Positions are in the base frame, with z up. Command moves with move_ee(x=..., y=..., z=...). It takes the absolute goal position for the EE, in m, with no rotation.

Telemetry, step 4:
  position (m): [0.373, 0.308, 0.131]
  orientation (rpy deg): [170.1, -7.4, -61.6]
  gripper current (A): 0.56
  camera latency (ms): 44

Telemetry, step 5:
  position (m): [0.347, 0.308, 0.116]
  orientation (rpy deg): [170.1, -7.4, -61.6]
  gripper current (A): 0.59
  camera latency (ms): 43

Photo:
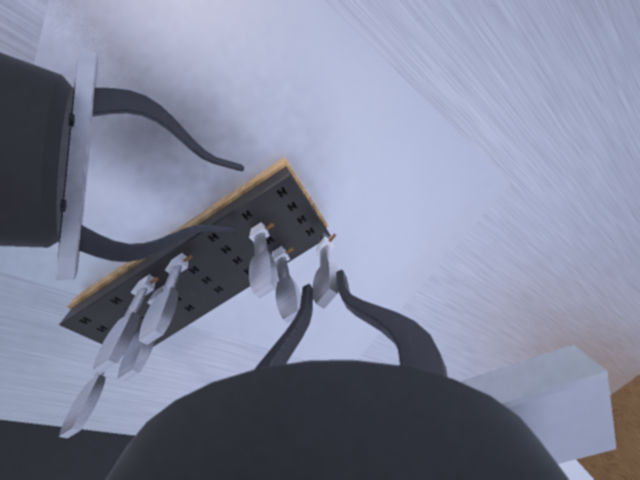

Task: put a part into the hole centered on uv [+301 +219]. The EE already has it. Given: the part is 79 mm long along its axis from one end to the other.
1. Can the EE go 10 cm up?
move_ee(x=0.347, y=0.308, z=0.216)
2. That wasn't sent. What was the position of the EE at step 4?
[0.373, 0.308, 0.131]
